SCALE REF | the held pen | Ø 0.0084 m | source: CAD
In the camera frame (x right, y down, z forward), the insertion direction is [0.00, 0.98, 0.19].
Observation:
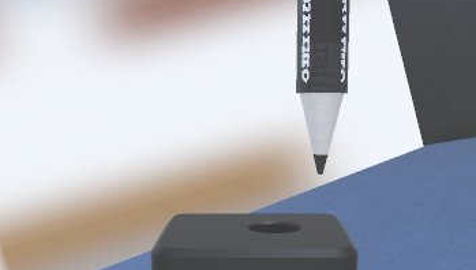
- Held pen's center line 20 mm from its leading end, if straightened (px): [322, 50]
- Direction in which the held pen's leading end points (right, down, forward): [-0.01, 0.99, 0.15]
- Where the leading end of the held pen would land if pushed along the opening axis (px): [319, 232]
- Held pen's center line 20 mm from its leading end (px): [322, 50]

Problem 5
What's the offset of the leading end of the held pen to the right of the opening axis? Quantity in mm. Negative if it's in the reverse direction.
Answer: +7.6
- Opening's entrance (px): [274, 227]
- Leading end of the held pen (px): [320, 174]

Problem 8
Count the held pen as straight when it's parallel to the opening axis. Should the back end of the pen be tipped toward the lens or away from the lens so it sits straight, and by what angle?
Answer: Toward the lens, 3°

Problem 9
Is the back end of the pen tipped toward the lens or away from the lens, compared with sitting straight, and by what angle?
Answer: Away from the lens, 3°

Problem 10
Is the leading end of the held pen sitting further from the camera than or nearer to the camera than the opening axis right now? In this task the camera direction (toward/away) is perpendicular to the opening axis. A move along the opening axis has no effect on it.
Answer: Nearer
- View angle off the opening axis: 78°
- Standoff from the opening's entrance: 9.9 mm
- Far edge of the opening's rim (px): [275, 222]
